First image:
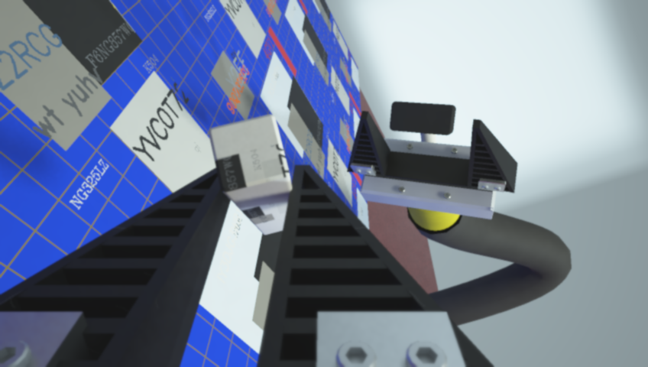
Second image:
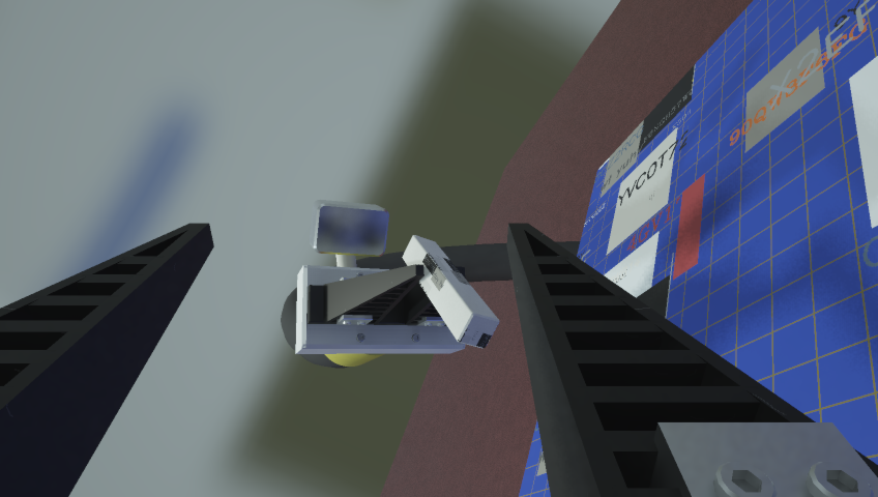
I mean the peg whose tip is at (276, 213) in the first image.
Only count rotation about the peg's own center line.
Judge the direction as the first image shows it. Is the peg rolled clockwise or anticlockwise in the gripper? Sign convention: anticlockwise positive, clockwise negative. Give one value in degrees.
+15
